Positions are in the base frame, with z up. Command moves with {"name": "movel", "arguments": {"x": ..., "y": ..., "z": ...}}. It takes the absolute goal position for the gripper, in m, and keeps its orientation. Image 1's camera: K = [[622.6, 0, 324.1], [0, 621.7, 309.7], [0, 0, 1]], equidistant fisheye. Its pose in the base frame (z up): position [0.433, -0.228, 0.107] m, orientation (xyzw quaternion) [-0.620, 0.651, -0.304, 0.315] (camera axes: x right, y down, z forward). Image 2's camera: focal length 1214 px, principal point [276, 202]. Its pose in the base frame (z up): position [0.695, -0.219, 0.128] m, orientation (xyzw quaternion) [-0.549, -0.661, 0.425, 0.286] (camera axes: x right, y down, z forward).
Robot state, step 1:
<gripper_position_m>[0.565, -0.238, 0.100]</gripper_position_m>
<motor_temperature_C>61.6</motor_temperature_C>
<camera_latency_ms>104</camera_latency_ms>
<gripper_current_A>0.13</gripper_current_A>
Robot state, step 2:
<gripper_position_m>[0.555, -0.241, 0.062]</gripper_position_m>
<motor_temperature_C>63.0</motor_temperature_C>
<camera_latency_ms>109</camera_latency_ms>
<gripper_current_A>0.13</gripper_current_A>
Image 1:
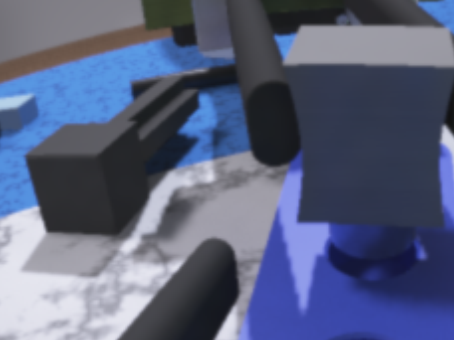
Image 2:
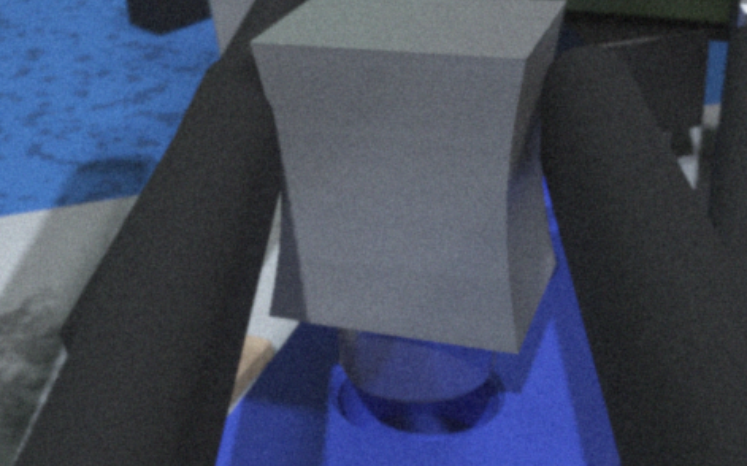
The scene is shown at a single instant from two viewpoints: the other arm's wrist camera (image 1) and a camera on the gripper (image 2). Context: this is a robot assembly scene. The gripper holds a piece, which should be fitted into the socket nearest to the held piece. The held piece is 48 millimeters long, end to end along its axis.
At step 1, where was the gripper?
[0.565, -0.238, 0.100]
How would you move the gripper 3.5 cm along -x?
{"name": "movel", "arguments": {"x": 0.520, "y": -0.241, "z": 0.062}}
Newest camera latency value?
109 ms
